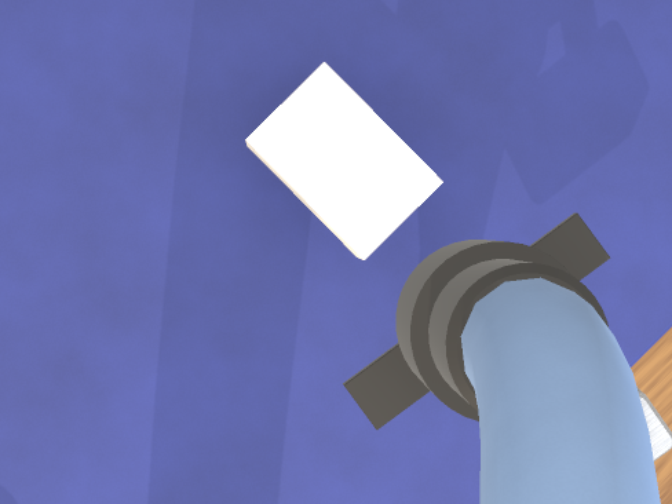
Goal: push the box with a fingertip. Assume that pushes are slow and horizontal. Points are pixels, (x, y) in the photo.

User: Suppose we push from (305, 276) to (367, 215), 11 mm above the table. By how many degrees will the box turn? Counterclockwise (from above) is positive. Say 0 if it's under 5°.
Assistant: 33
